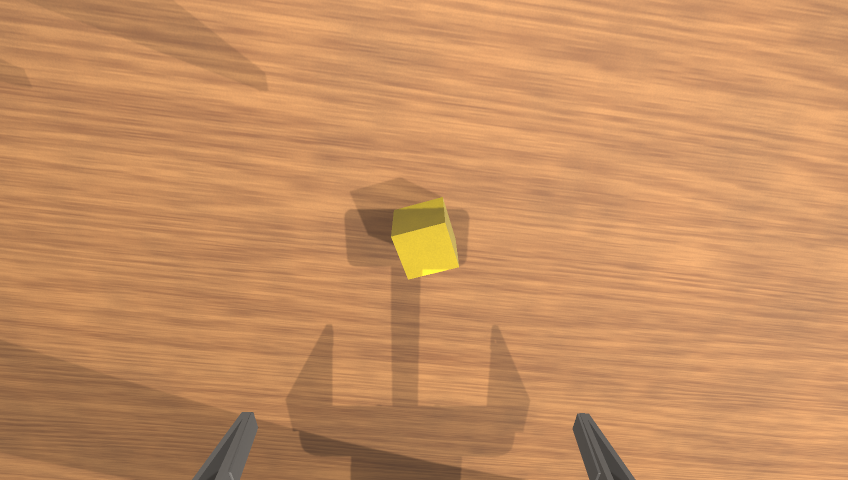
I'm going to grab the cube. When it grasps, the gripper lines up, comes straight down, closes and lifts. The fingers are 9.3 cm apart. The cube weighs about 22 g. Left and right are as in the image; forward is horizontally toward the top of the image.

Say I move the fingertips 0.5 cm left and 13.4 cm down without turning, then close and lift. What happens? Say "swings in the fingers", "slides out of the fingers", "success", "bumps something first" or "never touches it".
slides out of the fingers

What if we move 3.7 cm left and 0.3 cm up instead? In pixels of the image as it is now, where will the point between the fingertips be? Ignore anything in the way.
(285, 430)

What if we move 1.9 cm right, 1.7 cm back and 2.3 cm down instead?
(471, 394)

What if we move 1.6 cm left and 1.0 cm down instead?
(363, 391)

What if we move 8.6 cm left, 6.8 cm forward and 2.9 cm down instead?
(90, 164)
